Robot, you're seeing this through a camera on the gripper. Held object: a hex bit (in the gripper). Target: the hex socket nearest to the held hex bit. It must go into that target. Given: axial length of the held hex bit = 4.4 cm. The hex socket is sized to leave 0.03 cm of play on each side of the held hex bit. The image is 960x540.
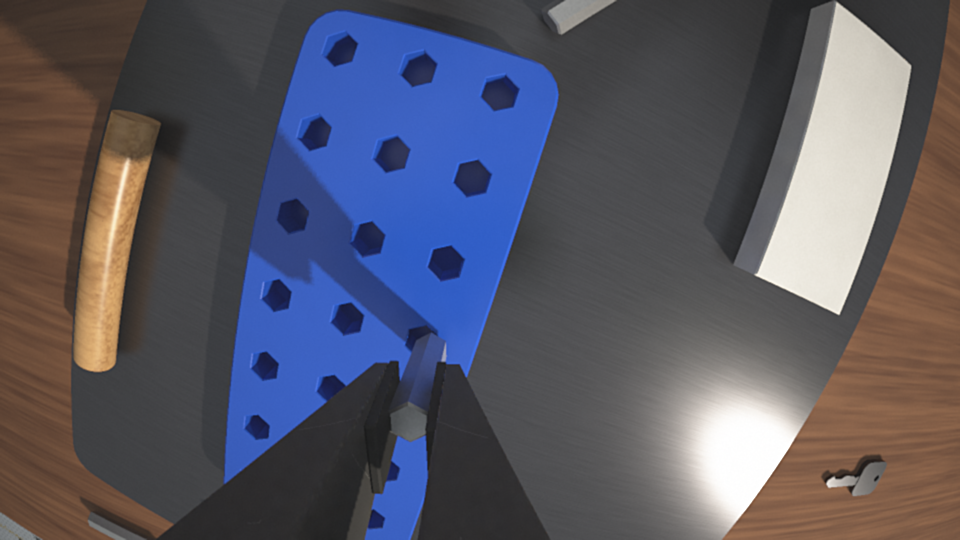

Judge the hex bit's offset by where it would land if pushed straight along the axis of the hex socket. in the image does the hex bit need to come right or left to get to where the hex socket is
left
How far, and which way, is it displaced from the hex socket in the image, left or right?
3 mm right
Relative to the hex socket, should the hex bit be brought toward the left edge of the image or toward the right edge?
It should be brought toward the left edge.
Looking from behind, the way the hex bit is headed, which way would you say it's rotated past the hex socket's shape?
Counterclockwise.
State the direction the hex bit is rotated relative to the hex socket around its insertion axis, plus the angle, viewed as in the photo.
counterclockwise, 17°
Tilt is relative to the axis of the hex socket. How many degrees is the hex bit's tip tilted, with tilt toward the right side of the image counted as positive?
2°
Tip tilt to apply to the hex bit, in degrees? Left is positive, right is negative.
+2°
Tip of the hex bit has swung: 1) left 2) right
2
